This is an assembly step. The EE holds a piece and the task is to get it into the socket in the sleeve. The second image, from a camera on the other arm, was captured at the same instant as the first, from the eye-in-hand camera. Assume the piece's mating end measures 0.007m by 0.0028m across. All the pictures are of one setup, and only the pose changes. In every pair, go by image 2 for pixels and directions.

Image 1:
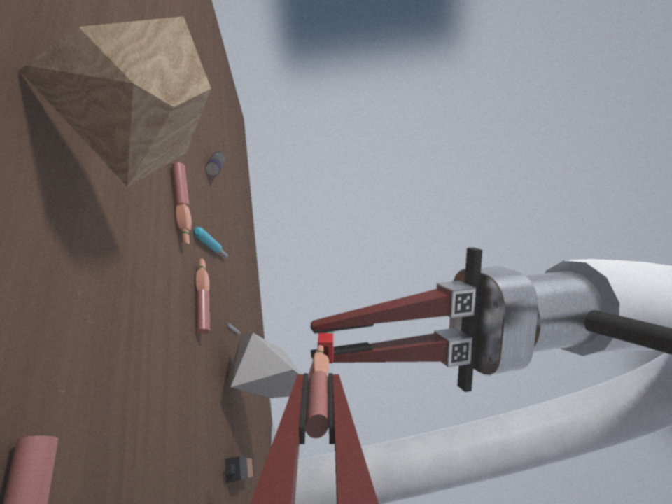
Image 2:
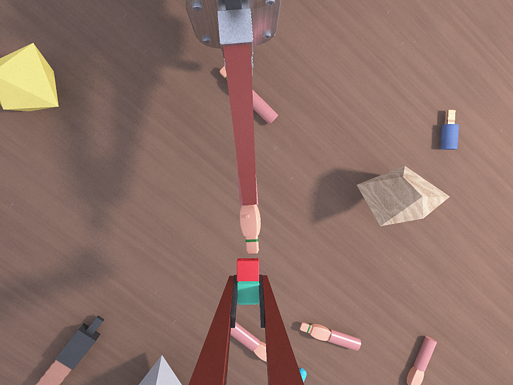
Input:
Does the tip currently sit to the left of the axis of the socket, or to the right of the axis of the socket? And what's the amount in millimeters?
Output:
right, 2.8 mm
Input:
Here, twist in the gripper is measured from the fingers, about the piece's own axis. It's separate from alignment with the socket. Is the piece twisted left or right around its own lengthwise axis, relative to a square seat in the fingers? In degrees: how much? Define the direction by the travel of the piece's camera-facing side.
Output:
left, 17°
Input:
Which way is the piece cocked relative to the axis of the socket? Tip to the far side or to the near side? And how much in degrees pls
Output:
far side, 1°
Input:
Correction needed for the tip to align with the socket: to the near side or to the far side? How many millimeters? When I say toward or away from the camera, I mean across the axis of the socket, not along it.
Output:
near side, 3.1 mm
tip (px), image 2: [252, 253]
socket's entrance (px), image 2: [247, 259]

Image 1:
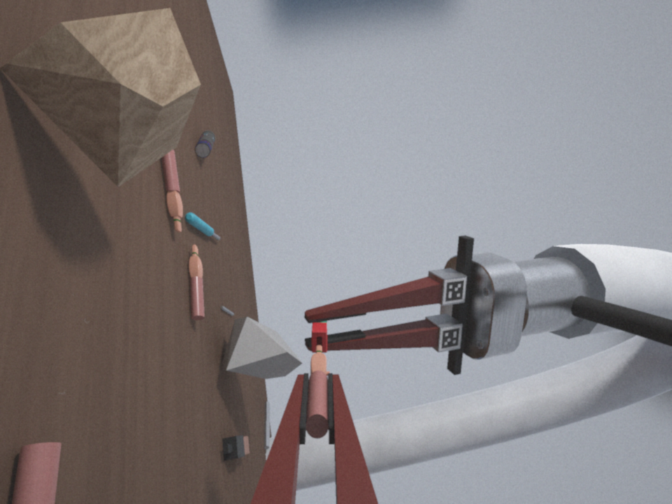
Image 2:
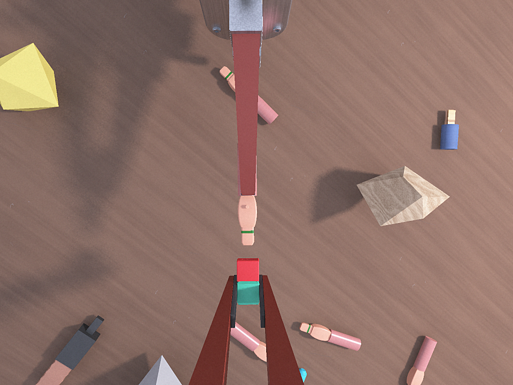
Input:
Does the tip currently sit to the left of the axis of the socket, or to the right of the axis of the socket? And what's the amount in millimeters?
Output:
0.0 mm
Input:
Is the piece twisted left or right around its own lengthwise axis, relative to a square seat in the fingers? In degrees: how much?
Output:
0°
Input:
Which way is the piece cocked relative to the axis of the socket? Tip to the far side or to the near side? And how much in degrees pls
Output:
0°
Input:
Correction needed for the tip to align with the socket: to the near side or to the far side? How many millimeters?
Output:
0.0 mm
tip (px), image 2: [247, 244]
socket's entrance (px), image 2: [247, 259]

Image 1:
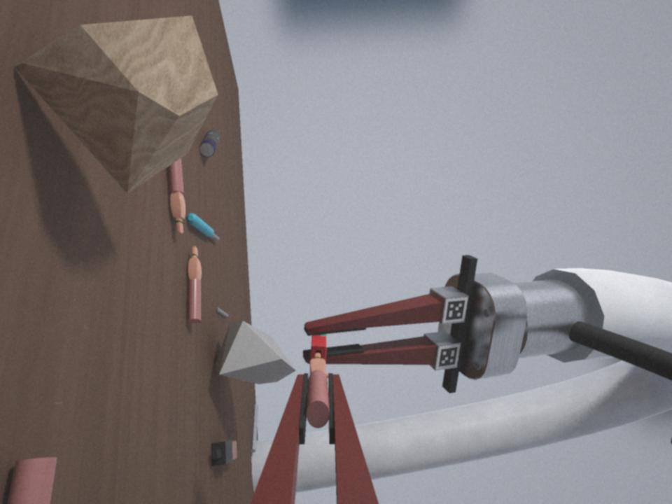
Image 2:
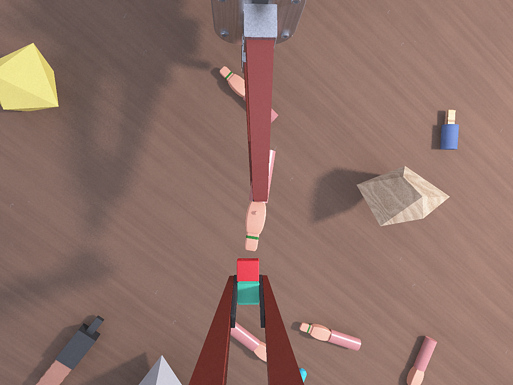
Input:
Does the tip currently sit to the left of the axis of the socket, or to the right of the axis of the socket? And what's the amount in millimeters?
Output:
right, 1.4 mm
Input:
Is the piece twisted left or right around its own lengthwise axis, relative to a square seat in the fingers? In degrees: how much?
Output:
0°
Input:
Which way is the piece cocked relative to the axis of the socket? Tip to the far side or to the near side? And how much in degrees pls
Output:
far side, 1°
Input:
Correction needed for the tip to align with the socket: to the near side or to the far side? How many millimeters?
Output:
near side, 0.3 mm
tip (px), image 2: [250, 250]
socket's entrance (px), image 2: [247, 259]

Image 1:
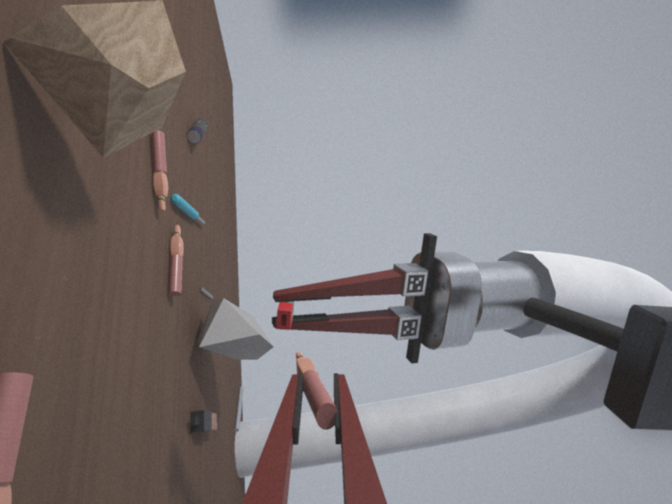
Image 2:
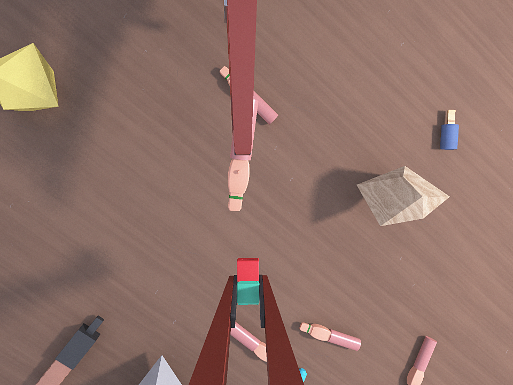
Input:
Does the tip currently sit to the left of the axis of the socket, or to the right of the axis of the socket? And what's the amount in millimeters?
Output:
left, 7.1 mm
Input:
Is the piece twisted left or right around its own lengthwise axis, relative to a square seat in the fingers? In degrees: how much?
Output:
right, 3°
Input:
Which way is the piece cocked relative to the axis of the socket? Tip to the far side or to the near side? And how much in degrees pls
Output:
far side, 14°
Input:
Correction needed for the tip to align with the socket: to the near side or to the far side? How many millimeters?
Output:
far side, 10.0 mm
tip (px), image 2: [234, 210]
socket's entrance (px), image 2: [247, 259]

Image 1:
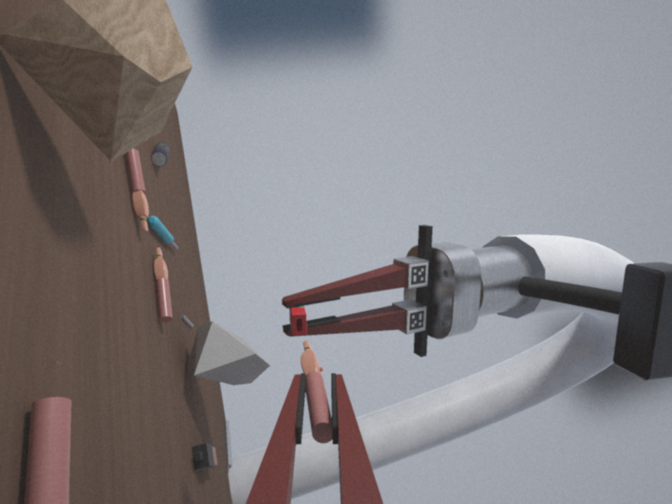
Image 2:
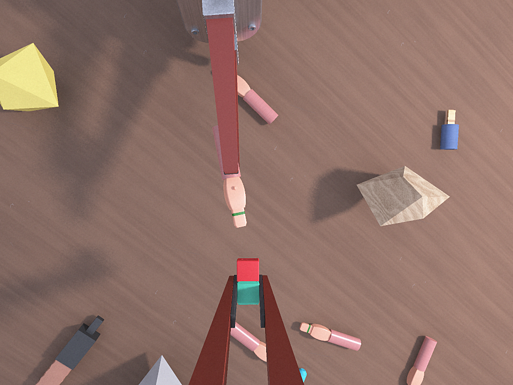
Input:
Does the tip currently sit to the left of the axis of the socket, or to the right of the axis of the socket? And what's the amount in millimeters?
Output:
left, 3.7 mm
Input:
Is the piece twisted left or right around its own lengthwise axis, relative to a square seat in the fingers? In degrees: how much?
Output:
right, 17°
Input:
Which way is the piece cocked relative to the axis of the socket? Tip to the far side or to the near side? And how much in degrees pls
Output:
0°
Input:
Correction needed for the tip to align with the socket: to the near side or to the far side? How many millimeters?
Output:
far side, 2.2 mm
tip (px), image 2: [240, 226]
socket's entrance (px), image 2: [247, 259]

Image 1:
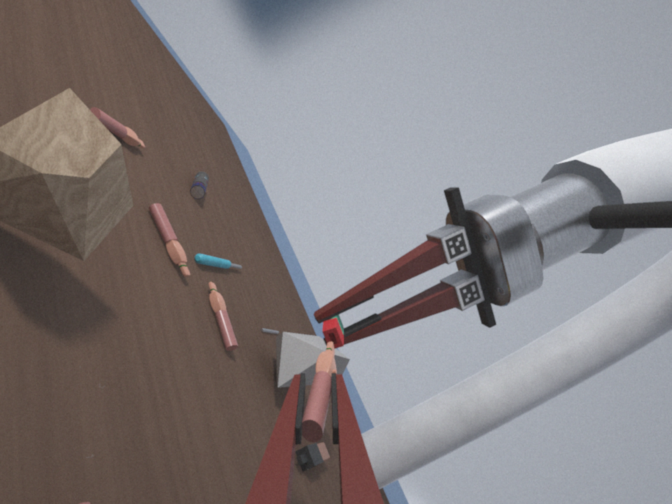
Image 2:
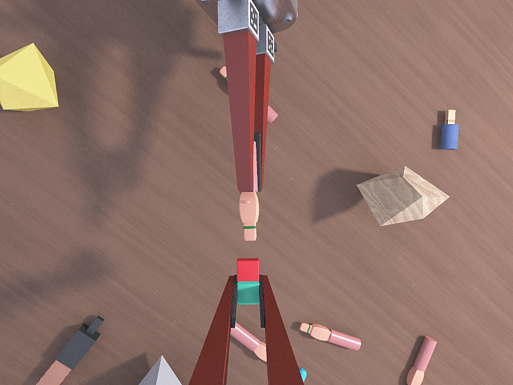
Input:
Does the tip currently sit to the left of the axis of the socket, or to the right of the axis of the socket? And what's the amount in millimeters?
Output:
right, 1.4 mm
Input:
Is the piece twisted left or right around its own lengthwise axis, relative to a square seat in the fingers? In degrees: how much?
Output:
right, 11°
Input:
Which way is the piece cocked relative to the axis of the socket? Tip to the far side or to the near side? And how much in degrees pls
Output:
near side, 7°
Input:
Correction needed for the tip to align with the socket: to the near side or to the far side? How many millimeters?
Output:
near side, 0.1 mm
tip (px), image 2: [250, 240]
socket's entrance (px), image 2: [247, 259]
